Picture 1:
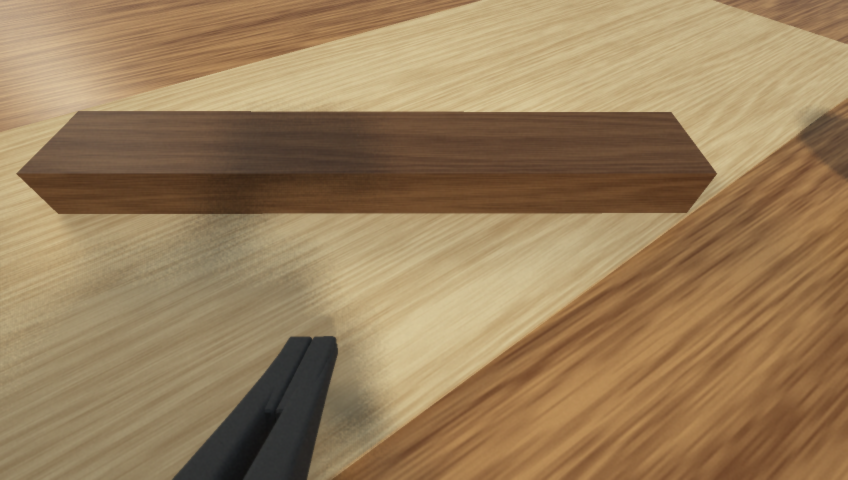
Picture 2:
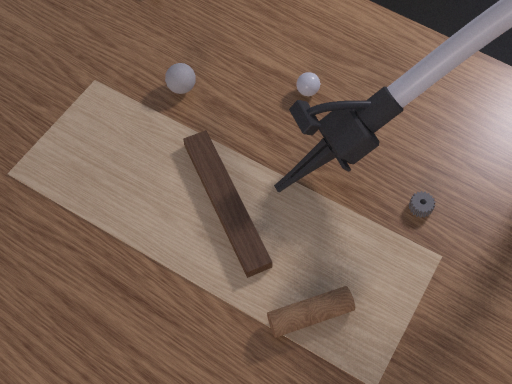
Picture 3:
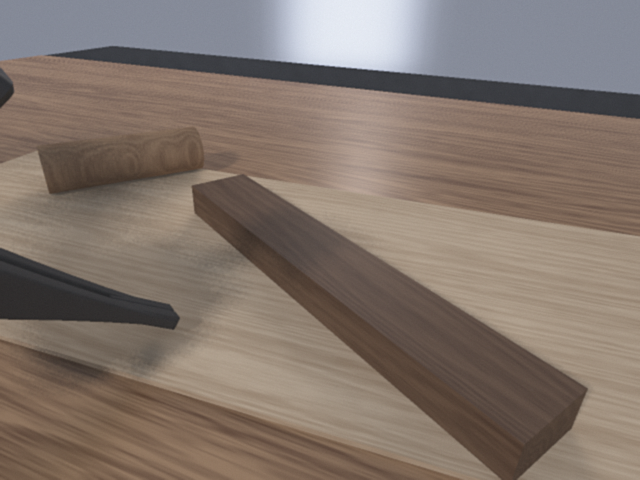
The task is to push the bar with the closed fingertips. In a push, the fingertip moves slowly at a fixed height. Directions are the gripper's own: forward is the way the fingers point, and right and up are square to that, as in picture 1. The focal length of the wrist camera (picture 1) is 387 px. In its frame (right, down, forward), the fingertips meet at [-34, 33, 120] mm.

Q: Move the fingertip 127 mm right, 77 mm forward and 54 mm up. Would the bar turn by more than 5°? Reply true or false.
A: true

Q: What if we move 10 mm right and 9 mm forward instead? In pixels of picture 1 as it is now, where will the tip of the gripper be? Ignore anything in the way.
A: [351, 331]

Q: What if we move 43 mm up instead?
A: [301, 209]

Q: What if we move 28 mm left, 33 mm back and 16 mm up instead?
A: [137, 363]
